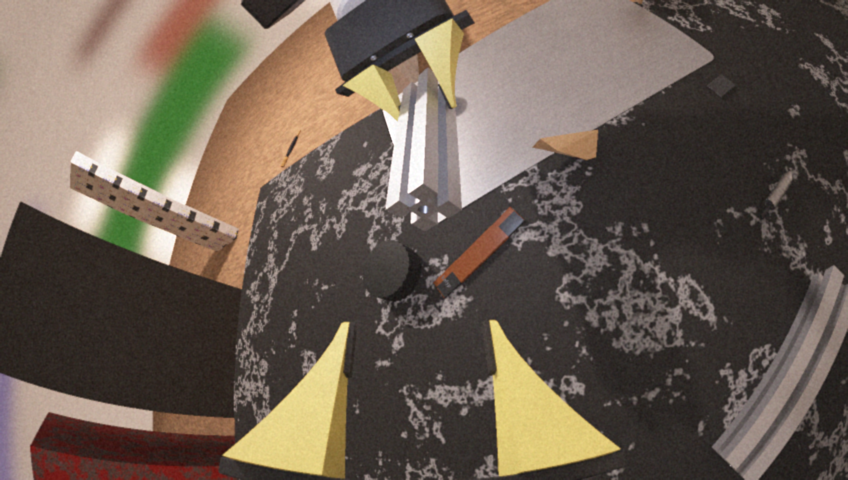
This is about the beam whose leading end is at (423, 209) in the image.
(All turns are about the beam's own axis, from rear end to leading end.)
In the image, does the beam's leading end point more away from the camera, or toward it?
Toward
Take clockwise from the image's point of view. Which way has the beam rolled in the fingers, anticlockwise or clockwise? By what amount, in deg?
14° anticlockwise
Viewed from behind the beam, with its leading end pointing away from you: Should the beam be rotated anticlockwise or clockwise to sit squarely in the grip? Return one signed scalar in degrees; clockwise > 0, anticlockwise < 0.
-14
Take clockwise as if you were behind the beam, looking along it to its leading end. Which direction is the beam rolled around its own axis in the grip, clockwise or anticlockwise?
Clockwise
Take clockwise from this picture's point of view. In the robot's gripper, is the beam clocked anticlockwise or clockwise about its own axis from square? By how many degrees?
14° anticlockwise
